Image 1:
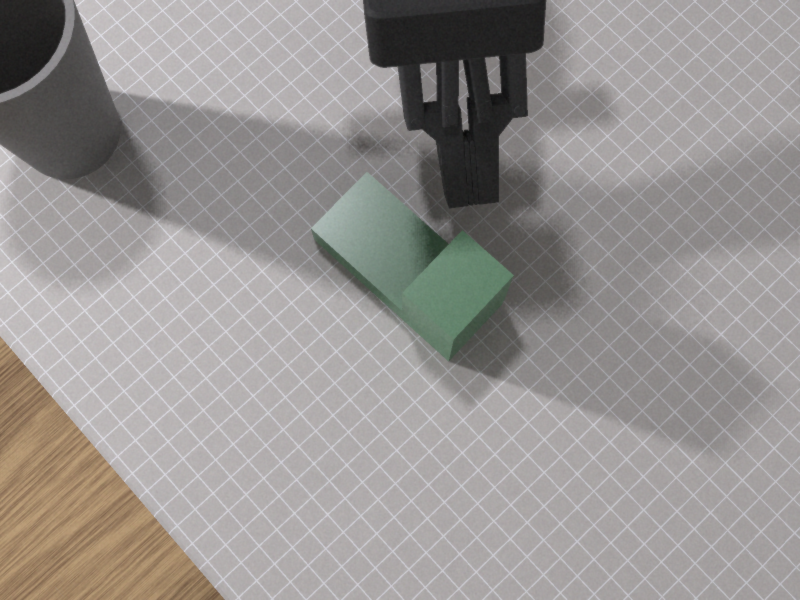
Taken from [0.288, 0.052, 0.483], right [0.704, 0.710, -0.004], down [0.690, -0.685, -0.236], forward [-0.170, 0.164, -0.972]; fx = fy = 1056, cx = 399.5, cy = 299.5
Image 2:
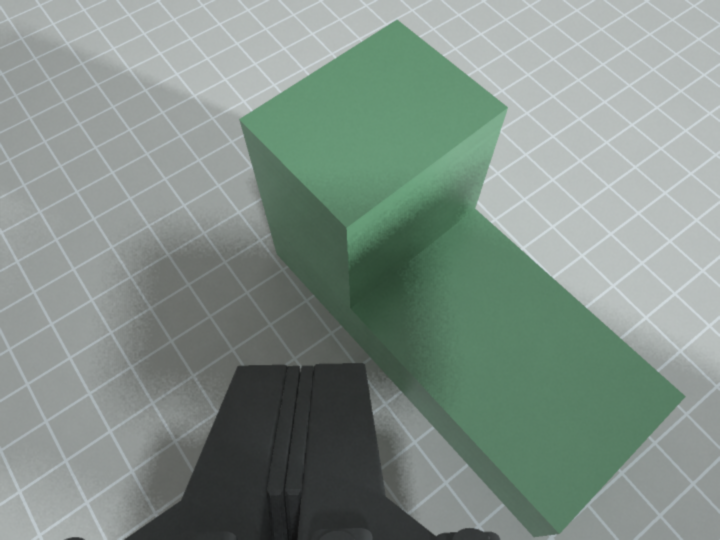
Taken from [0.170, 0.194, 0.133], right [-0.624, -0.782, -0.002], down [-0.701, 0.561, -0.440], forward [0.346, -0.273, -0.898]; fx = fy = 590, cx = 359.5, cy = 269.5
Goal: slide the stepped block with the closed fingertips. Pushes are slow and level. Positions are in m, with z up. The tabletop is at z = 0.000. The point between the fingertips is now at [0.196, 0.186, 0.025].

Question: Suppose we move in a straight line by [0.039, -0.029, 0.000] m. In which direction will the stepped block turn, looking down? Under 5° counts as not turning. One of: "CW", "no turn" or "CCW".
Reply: CW
